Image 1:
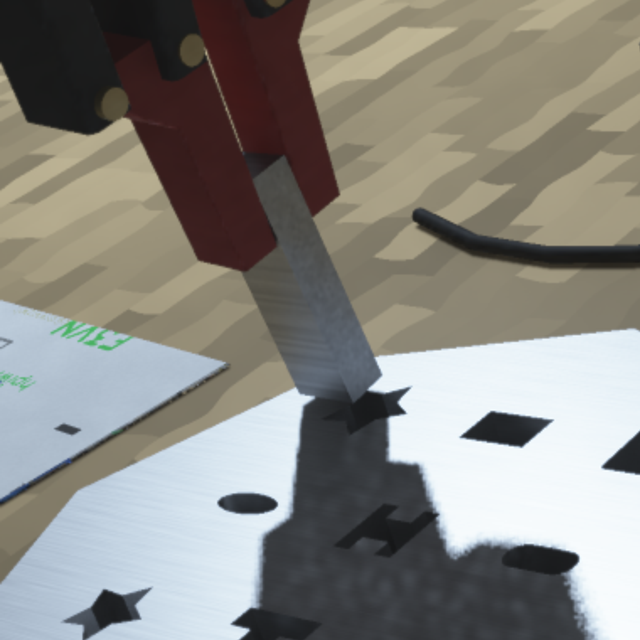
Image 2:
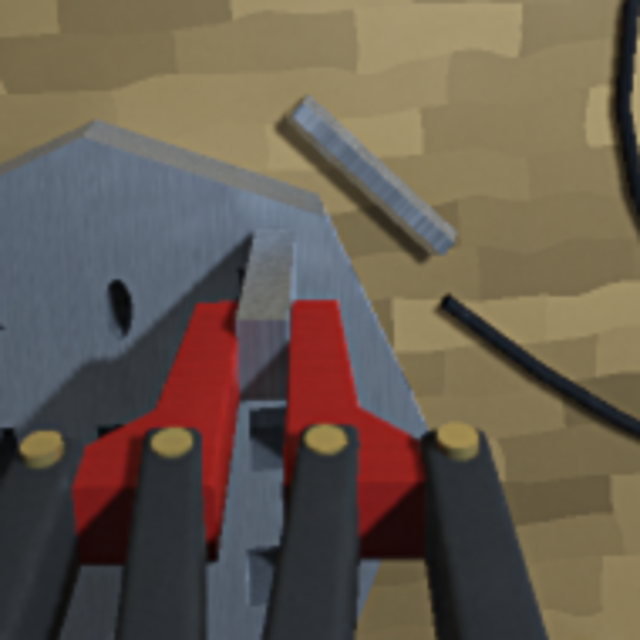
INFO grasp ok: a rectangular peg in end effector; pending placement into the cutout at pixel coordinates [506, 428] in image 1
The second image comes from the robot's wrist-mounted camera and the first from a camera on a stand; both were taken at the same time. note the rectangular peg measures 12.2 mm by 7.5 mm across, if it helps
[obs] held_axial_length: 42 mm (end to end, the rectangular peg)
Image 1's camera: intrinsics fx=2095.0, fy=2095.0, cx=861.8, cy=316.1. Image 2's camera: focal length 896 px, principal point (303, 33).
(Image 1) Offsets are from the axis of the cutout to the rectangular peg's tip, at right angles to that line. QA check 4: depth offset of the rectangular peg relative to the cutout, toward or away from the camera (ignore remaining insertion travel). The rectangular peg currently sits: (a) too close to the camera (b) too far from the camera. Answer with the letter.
b

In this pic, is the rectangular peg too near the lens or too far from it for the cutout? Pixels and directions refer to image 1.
Too far

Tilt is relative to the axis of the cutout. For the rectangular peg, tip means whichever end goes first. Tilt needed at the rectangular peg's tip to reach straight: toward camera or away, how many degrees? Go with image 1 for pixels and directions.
Toward, 4°

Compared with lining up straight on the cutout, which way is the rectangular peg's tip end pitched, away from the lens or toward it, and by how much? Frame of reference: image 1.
Away from the lens, 4°

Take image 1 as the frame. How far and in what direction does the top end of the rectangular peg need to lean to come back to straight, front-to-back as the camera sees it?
4° away from the camera

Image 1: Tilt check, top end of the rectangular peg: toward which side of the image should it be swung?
Right

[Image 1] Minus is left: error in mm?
-22 mm

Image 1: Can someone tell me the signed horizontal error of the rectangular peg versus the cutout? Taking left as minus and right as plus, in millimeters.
-22 mm
